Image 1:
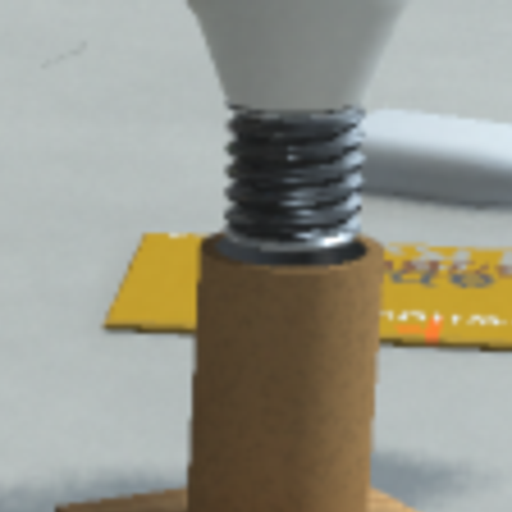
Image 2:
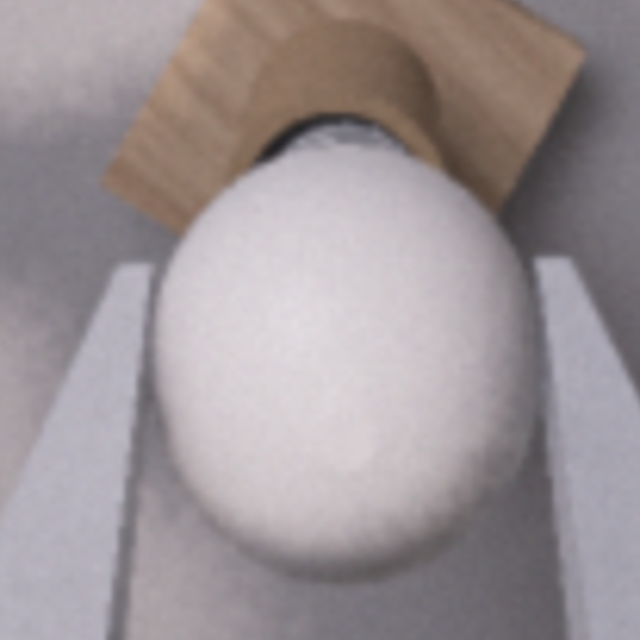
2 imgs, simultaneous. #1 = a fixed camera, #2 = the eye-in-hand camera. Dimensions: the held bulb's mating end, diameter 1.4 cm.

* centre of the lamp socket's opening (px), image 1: [292, 247]
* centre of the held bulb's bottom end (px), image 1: [292, 235]
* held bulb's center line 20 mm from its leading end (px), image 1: [298, 34]
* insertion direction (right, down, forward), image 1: [0.00, 0.89, 0.45]
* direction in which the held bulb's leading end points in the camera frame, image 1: [0.03, 0.89, 0.46]
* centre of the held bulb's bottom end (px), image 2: [344, 211]
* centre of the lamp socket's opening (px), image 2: [335, 210]
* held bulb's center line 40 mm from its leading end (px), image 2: [346, 421]
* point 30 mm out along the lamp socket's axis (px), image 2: [323, 345]
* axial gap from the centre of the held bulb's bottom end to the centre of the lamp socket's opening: 1.4 mm
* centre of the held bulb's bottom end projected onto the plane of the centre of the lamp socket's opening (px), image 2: [344, 206]
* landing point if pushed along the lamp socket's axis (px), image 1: [291, 249]

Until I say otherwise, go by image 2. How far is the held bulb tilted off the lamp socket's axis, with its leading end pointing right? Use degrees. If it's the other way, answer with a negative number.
-1.5

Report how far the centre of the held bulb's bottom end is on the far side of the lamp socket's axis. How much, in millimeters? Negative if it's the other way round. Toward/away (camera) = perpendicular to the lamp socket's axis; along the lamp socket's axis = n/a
-0.4

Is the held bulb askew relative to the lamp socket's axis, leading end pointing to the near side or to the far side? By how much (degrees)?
near side, 1.0°

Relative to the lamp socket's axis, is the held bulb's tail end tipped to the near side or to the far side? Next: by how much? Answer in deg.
far side, 1.0°

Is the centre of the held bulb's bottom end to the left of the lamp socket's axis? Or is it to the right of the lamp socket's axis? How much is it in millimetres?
right, 0.7 mm

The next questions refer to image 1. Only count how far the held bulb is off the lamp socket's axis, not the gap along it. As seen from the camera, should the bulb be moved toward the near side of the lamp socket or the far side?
far

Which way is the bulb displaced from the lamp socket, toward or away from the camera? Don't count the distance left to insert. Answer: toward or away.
toward

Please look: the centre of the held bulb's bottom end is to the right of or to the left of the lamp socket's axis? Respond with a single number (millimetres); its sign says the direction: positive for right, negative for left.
-0.1
